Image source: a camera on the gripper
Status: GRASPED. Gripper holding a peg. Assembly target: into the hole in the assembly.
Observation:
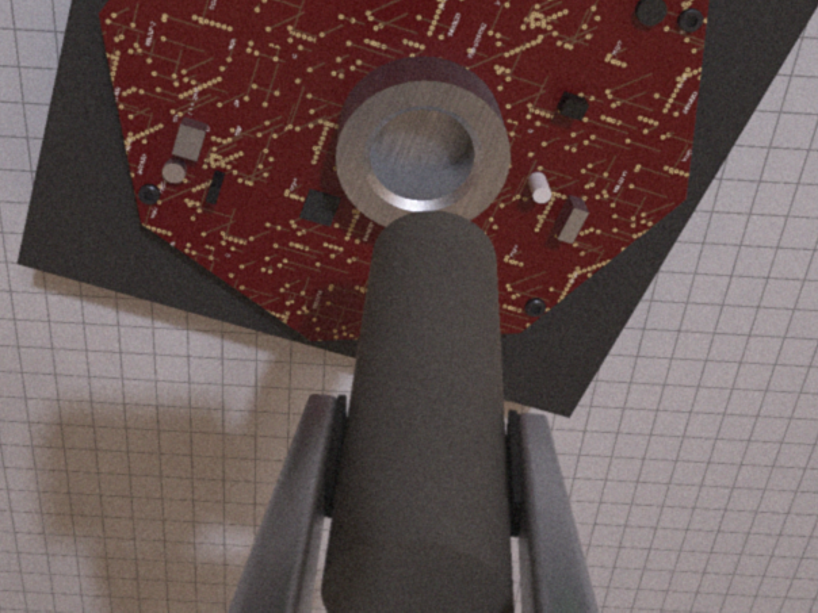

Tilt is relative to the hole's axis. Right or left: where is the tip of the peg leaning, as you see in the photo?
right
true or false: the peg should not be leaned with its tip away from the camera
false
